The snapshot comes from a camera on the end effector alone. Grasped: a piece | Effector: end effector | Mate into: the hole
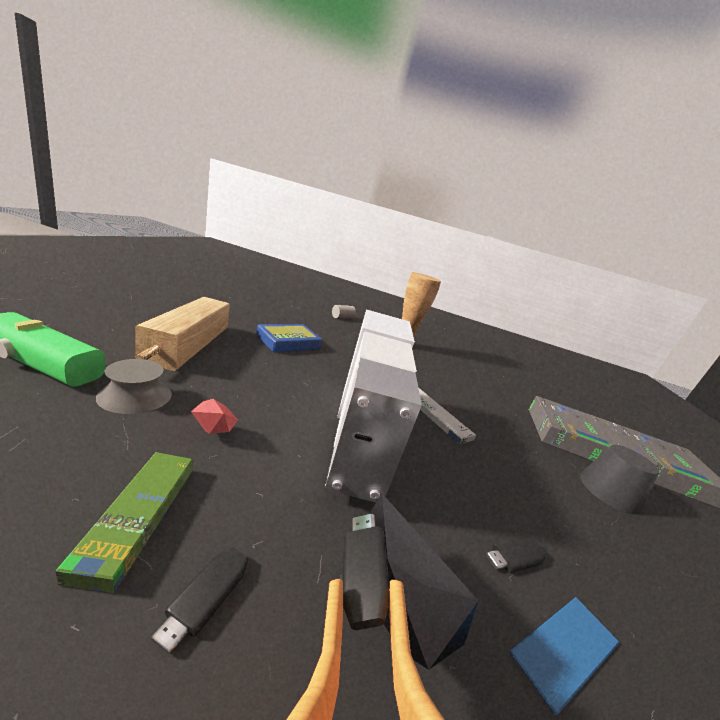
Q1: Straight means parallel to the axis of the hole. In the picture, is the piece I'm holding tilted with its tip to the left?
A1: Yes

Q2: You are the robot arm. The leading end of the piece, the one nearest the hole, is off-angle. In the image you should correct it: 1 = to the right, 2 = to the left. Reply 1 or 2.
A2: 1

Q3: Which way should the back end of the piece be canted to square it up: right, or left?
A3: It should be canted left.

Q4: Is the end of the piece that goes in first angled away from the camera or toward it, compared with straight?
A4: away

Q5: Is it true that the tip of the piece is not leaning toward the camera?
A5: Yes

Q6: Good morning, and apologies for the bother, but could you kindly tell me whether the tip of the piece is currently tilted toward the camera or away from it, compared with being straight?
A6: Away

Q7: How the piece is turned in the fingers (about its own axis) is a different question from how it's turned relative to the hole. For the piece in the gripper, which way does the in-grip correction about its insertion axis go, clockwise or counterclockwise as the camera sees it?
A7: clockwise

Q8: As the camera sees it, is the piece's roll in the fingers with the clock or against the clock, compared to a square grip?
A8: against the clock

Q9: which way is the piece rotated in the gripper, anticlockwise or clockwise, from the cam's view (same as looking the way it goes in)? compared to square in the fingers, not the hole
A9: anticlockwise

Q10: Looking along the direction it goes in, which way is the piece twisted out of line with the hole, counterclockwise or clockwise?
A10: It's twisted 29° counterclockwise out of line.

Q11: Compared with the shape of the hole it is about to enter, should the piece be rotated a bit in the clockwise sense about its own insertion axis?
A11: Yes

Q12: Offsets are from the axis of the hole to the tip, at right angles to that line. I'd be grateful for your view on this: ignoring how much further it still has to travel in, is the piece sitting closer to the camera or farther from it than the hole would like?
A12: farther

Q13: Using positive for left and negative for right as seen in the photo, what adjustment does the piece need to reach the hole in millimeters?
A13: +2.9 mm

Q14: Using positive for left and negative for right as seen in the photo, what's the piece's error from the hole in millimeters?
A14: -2.9 mm

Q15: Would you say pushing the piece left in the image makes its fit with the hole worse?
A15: No
